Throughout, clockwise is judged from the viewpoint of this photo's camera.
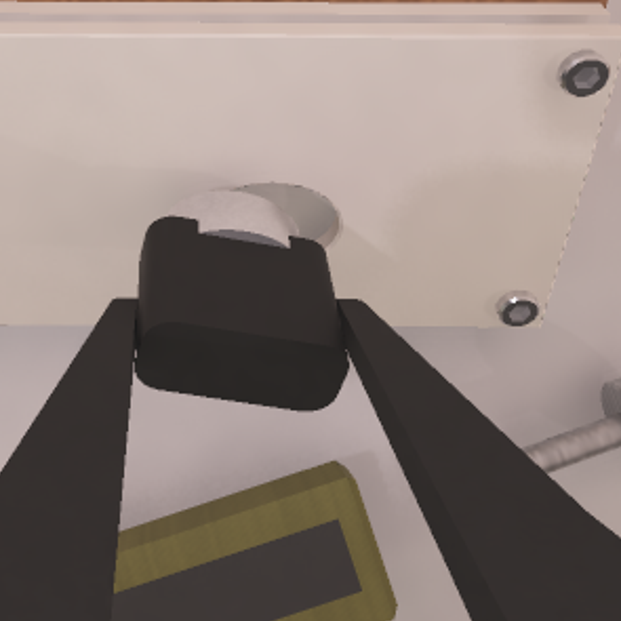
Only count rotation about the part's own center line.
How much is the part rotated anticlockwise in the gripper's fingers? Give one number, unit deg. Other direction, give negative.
-12.0
